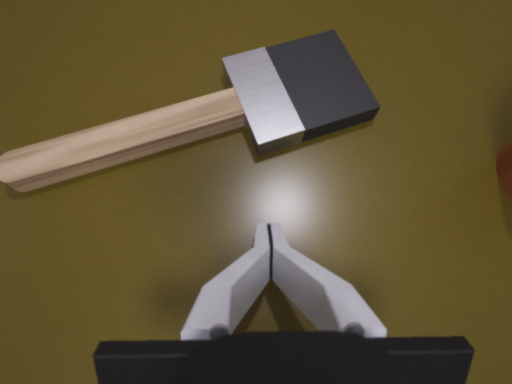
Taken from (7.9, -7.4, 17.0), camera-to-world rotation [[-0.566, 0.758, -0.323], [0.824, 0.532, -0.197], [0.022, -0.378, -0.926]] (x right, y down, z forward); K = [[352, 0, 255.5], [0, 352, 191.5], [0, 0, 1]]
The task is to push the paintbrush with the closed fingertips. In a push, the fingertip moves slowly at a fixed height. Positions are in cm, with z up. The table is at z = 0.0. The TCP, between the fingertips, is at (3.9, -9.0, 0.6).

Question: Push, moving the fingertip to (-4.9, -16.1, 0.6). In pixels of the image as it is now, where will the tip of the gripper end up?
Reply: (250, 54)

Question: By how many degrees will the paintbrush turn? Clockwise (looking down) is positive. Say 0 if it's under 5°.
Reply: -31
